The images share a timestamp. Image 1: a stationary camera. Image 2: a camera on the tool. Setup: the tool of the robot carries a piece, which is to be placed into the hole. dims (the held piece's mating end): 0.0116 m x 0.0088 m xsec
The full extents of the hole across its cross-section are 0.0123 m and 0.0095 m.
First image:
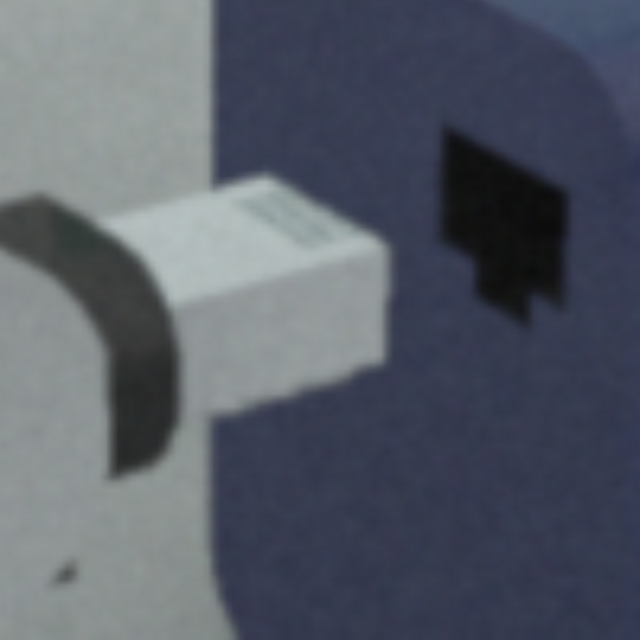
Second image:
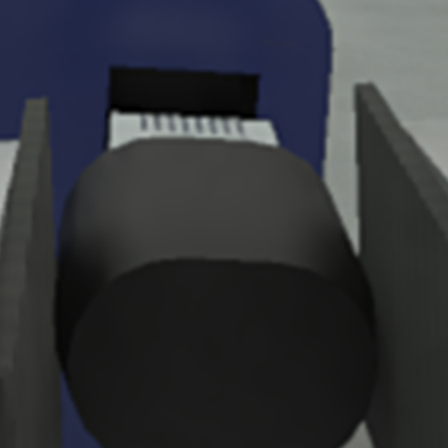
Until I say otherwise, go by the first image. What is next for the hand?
It's lined up and straight, so push it straight in.
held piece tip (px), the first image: (328, 266)
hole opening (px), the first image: (502, 216)
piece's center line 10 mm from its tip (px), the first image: (176, 309)
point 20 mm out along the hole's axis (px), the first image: (203, 298)
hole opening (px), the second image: (182, 113)
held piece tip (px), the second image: (187, 161)
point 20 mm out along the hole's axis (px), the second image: (196, 196)
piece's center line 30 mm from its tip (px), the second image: (217, 335)
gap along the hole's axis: 11.6 mm
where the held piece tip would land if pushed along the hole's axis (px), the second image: (179, 116)
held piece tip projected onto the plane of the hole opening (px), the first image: (501, 218)
